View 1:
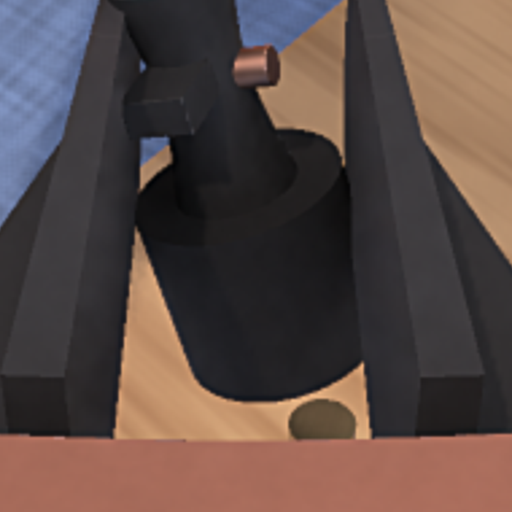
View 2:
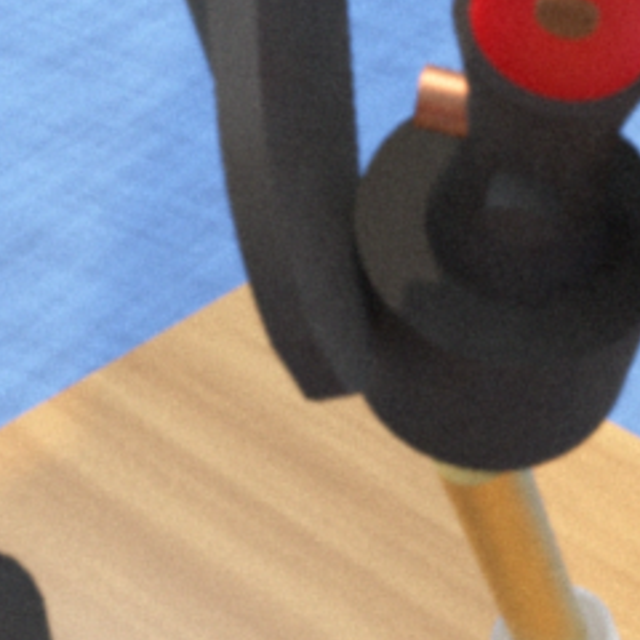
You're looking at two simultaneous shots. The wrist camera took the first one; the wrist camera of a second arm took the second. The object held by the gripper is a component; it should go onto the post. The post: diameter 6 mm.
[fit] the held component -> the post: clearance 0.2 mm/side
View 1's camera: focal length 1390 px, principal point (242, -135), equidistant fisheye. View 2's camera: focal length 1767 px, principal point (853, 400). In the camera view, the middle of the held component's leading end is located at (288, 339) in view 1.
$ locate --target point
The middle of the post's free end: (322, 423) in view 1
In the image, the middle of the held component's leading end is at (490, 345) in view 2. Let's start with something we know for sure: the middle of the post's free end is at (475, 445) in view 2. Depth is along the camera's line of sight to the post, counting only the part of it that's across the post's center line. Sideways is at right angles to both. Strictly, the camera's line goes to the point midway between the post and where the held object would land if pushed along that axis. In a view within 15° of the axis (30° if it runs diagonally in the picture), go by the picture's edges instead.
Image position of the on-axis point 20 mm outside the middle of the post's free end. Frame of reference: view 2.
(406, 271)
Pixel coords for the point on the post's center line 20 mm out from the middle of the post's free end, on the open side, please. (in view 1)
(328, 260)
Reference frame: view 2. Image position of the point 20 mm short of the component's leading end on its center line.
(528, 181)
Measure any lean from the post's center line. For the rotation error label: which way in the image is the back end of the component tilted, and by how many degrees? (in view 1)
Left, 16°
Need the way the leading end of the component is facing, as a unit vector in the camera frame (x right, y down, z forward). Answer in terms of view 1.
[0.27, 0.92, 0.27]
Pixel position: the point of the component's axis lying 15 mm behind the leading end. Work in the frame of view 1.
(238, 190)
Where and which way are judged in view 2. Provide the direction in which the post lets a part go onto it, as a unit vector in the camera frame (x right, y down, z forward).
[0.01, 0.51, 0.86]
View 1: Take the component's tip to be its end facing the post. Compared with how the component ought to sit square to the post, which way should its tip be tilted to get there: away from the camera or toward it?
Away from the camera
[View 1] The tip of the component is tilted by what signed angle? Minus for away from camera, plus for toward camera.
+9°
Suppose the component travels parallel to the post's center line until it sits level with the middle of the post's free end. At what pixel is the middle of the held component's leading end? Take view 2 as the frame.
(522, 436)
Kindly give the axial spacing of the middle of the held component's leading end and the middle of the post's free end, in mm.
11.1
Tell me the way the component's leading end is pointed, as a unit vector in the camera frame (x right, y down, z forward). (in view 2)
[-0.28, 0.39, 0.88]
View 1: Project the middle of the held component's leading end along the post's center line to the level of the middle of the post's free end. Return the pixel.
(287, 425)
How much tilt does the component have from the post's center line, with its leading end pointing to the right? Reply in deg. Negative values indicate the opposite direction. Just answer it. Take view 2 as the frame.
-13
